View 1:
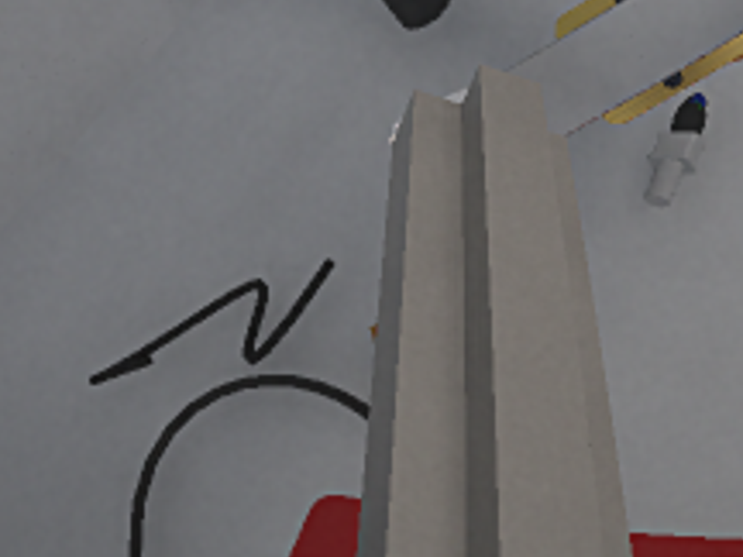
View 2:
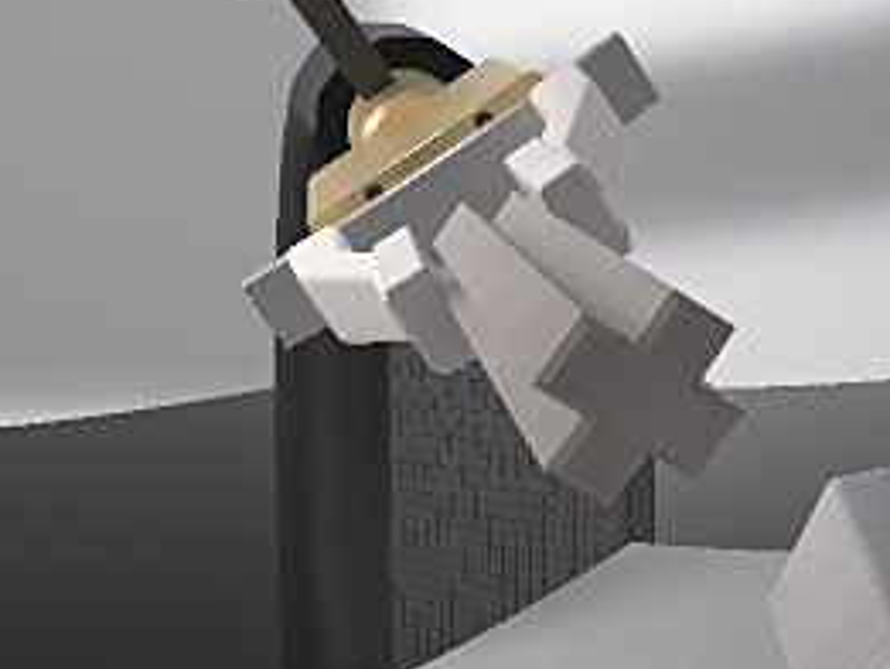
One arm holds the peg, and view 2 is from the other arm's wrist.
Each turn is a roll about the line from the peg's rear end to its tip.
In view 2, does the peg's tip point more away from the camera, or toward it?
Toward

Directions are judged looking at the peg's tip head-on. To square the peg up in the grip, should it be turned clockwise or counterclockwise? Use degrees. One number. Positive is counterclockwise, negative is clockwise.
-22.1
